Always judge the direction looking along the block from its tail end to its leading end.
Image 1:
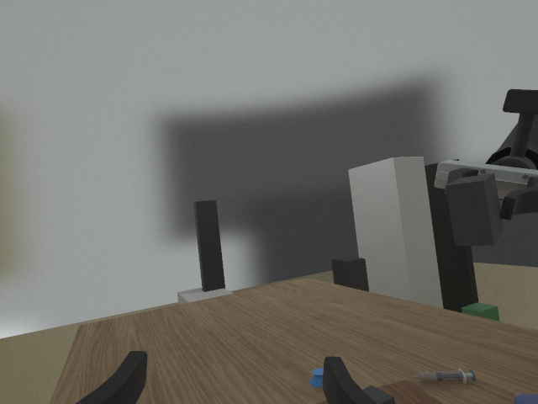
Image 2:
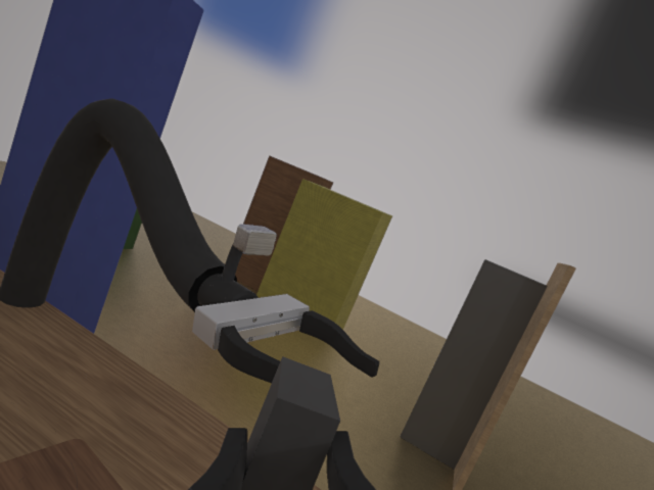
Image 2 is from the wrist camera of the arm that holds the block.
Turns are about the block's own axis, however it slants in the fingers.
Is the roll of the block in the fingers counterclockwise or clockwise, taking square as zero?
clockwise
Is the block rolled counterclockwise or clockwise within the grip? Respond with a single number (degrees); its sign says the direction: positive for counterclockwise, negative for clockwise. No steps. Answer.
-18.6
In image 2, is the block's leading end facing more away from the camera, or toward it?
away
